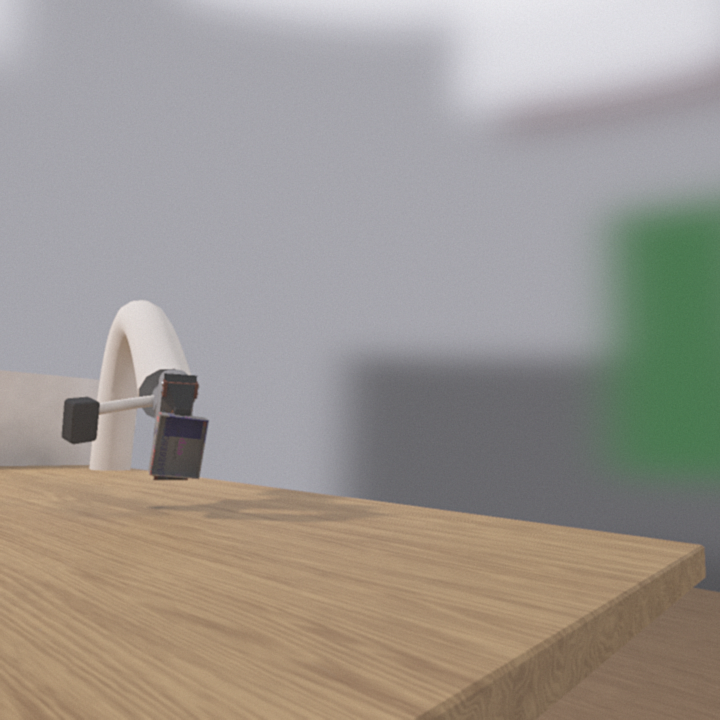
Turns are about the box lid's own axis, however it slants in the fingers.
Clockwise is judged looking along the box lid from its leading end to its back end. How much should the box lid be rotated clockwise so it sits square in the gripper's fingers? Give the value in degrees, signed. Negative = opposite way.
-4
